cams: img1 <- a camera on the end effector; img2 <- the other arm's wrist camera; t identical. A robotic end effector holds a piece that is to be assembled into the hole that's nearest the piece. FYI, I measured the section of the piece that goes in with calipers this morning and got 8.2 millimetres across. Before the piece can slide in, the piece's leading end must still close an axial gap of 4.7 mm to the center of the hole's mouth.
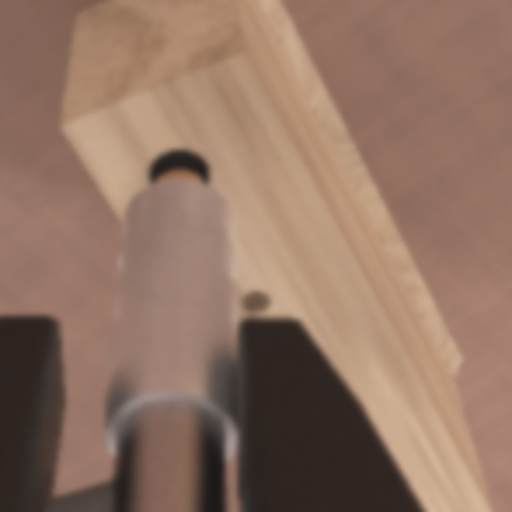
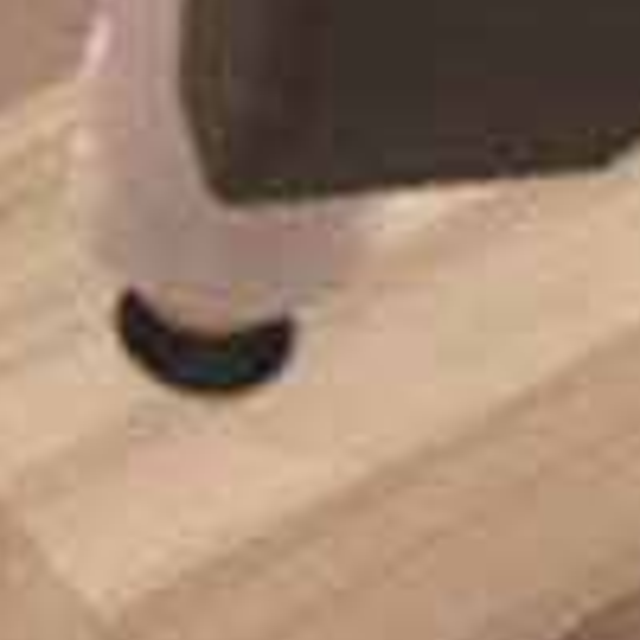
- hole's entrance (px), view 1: [179, 174]
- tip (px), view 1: [180, 193]
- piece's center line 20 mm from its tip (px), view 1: [176, 297]
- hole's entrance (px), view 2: [205, 325]
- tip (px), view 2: [208, 268]
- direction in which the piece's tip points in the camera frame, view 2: [0.00, 0.62, 0.78]
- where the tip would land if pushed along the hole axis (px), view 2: [196, 326]
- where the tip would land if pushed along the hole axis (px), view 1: [179, 172]
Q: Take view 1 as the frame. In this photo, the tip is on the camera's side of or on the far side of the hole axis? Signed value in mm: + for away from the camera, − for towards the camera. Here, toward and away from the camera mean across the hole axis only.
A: -0.4
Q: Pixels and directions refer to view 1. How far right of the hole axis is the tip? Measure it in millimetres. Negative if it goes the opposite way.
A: 0.0
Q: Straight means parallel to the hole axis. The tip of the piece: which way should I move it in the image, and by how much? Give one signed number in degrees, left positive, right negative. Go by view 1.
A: 2.0°
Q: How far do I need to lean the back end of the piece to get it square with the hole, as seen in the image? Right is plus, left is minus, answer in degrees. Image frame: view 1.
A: 2.0°
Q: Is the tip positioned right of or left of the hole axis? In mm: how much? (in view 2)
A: 0.4 mm left
